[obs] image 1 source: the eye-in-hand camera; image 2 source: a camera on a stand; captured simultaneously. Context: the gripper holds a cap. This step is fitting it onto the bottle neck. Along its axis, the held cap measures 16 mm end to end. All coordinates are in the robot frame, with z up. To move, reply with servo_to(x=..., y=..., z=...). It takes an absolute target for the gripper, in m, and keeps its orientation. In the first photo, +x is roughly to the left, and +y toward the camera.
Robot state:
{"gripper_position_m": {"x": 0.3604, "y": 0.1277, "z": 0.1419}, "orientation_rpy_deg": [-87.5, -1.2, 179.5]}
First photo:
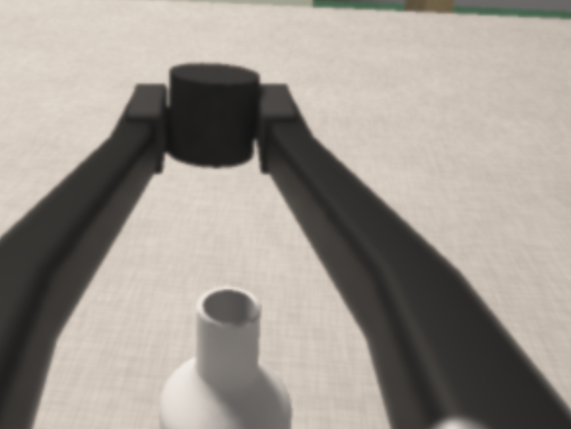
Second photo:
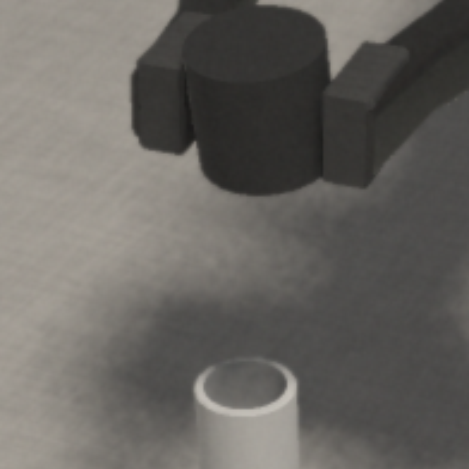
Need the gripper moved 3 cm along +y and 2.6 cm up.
servo_to(x=0.3604, y=0.1577, z=0.1679)
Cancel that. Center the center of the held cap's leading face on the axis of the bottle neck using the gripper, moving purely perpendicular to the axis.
servo_to(x=0.3556, y=0.1279, z=0.1419)
